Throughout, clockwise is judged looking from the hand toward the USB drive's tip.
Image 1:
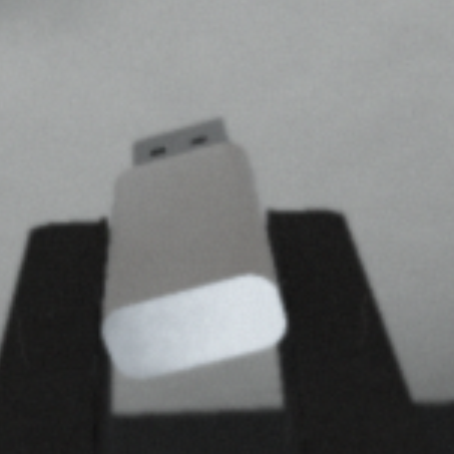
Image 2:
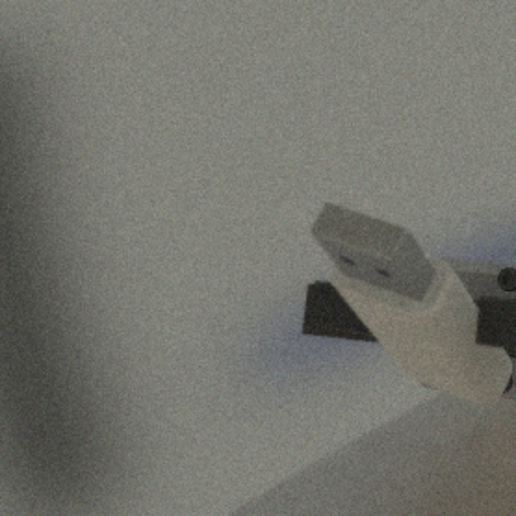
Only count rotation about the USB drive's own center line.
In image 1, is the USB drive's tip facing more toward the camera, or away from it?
away

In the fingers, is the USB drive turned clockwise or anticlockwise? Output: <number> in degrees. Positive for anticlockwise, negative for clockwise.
13

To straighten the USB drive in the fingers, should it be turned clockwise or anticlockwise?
clockwise
